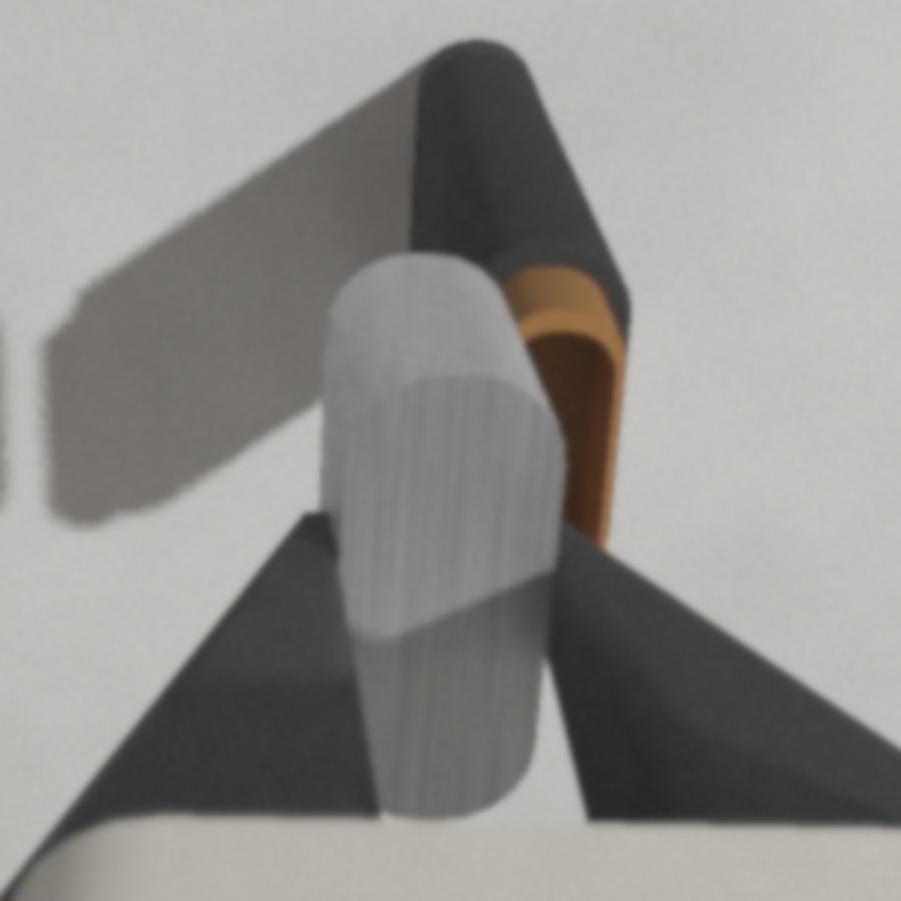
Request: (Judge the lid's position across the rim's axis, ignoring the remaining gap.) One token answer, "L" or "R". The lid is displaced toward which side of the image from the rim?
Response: L
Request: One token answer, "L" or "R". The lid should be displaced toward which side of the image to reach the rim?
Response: R
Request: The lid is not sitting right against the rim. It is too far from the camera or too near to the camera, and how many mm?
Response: Too near to the camera, by 10 mm.
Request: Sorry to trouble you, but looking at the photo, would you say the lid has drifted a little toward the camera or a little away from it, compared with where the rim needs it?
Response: toward
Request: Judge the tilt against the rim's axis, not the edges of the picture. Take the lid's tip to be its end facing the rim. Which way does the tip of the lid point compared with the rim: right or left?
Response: Left
